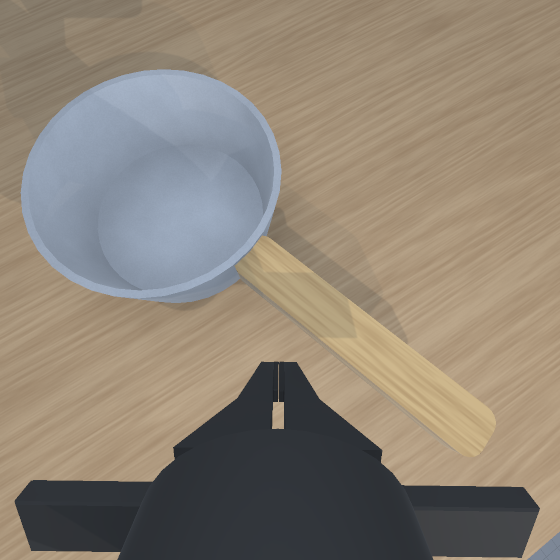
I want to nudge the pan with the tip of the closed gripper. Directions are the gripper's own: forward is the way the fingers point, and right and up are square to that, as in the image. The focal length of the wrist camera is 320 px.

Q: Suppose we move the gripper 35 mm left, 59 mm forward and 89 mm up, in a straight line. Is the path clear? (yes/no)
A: no
